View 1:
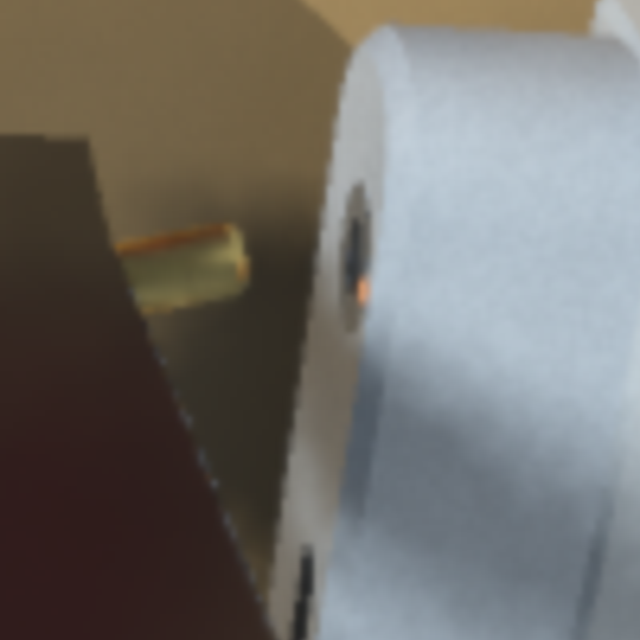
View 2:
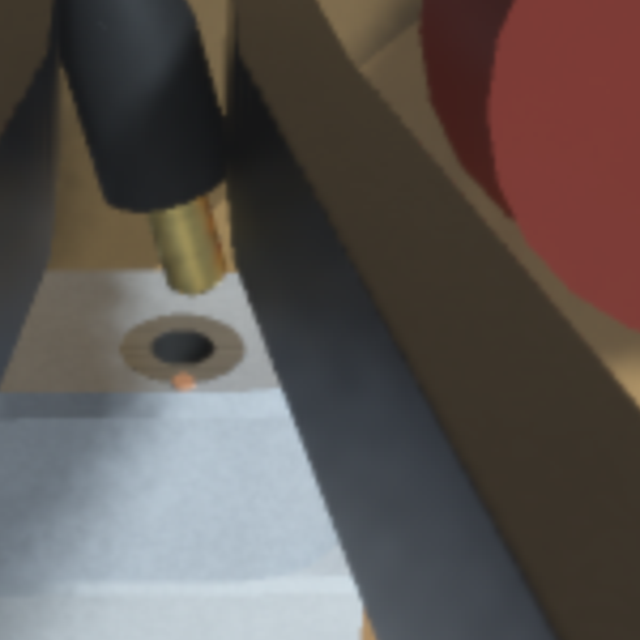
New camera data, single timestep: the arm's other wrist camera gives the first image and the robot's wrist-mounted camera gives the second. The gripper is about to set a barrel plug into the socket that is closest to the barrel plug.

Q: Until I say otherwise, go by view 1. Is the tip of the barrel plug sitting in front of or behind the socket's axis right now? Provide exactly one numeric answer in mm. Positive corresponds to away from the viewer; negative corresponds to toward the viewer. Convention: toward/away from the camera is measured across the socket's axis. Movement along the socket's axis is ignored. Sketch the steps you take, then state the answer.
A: View 1: tip at (243, 256), socket at (354, 257)
View 2: tip at (199, 282), socket at (182, 348)
Let g be the gap along the axis, d the offset away from view 1's camera, and s the offset downward in view 1
s ≈ 0.4 mm
In view 1 it looks 8.0 mm out along the axis: 0.98 g + 0.19 d = 8.0
In view 2 it looks 1.4 mm across the axis (right is positive): -0.46 d - 0.89 s = 1.4
Solving: g = 8.9 mm, d = -3.8 mm
Final answer: -3.8

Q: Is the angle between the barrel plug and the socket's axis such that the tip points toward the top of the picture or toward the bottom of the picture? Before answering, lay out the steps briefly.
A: Tip at (243, 256)
10 mm back along its center line: (109, 282)
If it were straight, that would be at (107, 249)
The difference has a component of 33.4 px toward the bottom of the picture
At about 13.67 px/mm, that's 33.4 / 13.67 = 2.4 mm
Its tail end leans asin(2.4 / 10) = 14° that way, so its tip points toward the top of the picture
Final answer: up
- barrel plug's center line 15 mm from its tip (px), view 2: (156, 134)
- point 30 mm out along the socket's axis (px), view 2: (188, 45)
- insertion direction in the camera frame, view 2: [-0.03, 0.94, 0.33]
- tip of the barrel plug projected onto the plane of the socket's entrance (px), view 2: (197, 370)
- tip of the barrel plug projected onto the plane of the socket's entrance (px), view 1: (364, 263)

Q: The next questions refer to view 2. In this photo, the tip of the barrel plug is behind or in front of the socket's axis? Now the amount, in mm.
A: 3.5 mm in front

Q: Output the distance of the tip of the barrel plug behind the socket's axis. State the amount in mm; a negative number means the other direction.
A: -3.5

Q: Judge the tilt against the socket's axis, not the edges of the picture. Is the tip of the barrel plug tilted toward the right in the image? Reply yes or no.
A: yes

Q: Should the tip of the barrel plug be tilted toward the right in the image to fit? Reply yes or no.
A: no
